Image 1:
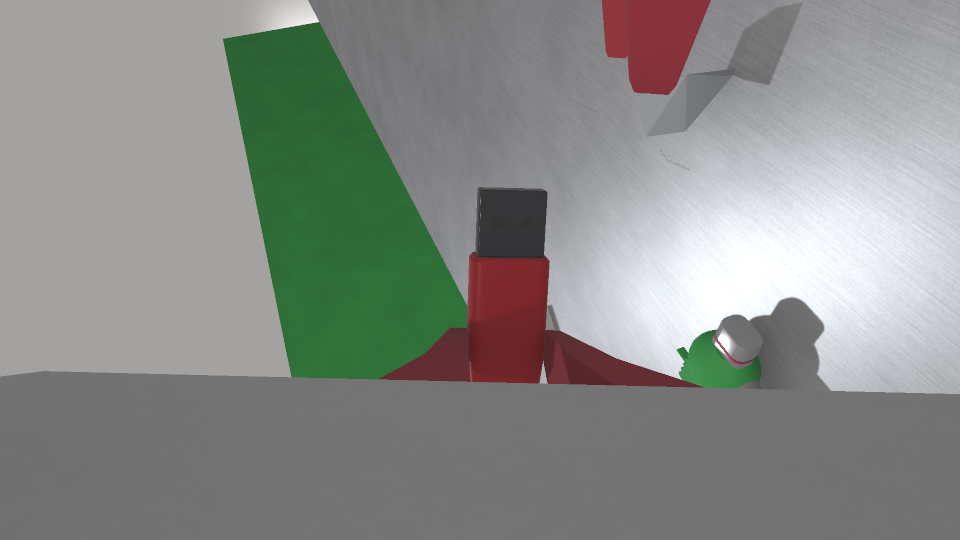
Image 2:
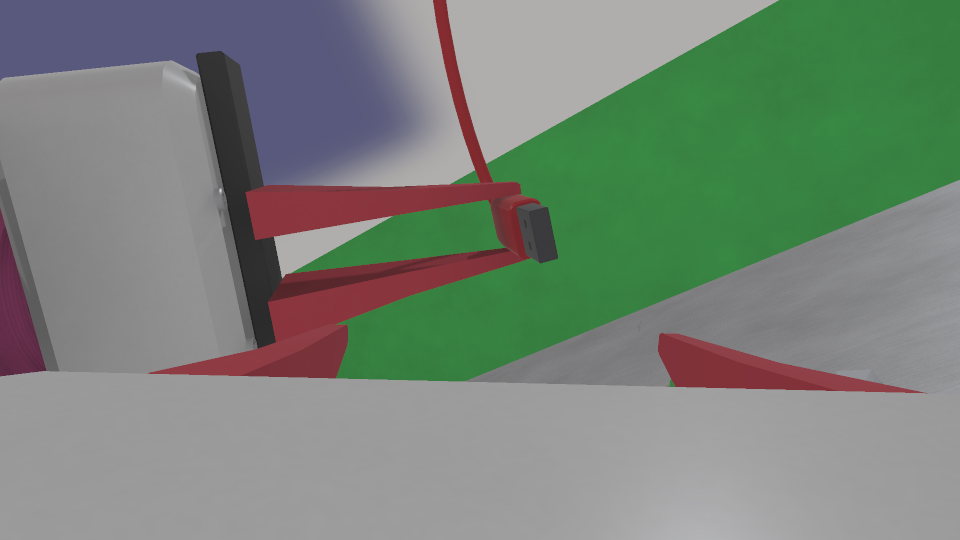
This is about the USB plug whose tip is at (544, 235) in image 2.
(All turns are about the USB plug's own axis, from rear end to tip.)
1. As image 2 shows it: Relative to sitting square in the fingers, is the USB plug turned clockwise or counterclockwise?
counterclockwise
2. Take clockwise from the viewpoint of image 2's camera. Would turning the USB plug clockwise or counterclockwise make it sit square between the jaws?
clockwise
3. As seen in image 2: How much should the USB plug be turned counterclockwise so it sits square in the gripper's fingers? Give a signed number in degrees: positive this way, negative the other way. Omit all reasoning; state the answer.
-5
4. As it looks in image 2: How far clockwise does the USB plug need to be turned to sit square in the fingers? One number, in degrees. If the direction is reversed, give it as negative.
5
